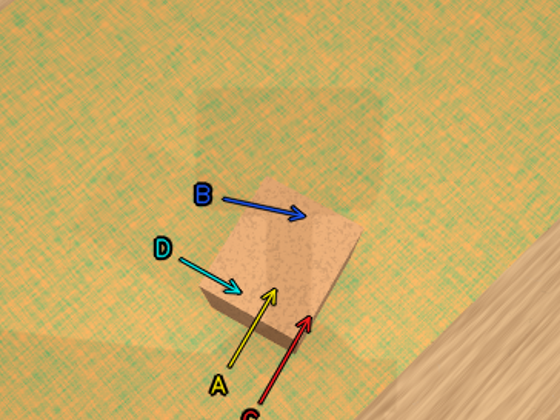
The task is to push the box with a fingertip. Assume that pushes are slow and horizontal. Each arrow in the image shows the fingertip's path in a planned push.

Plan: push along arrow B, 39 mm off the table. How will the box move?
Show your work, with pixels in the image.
The push goes from (224, 199) to (303, 216).
In the image, it goes mostly right.
The center of mass is at (281, 270). Projected to the push's height, it's at (282, 262).
The push's line passes above the center of mass.
Pushing right, above the center of mass, turns it clockwise.
Answer: It slides, and turns clockwise by about 40° (seen from above).
